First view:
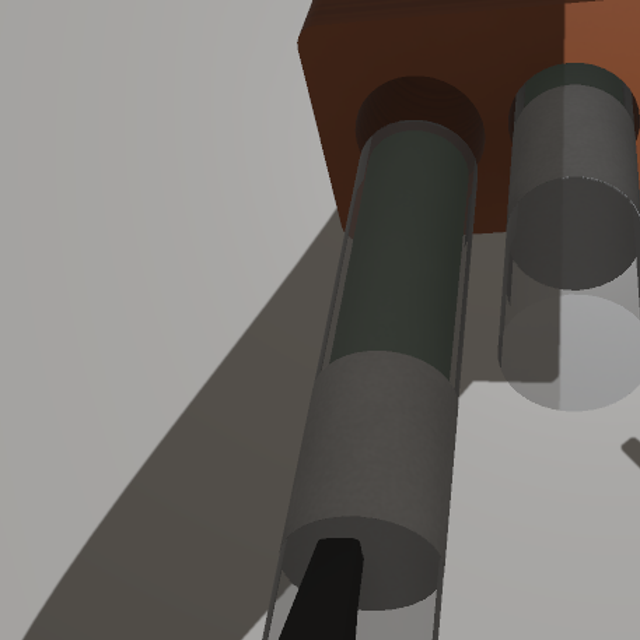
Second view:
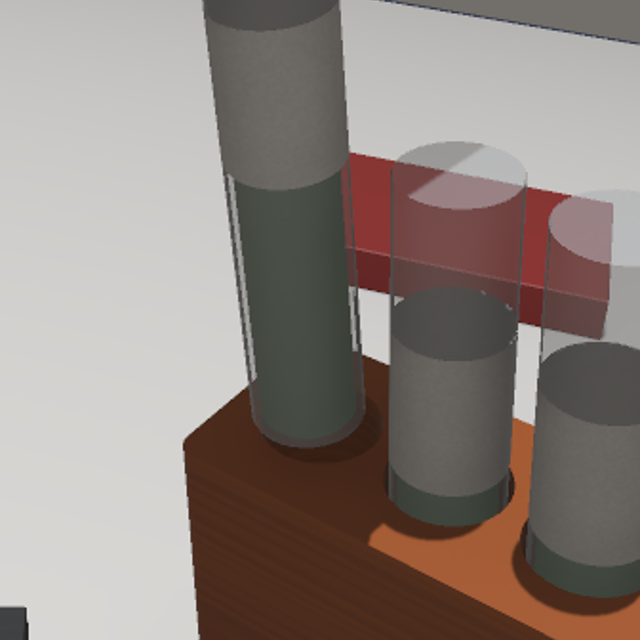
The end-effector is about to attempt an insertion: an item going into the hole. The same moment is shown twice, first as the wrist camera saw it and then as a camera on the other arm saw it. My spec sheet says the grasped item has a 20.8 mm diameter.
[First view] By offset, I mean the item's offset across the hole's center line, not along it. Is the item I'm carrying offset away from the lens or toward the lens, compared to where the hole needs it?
It's offset away from the lens.
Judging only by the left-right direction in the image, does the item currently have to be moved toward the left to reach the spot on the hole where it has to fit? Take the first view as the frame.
Yes
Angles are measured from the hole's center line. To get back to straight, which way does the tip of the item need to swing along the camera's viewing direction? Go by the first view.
Away from the camera
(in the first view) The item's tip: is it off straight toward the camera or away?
Toward, by 4°.
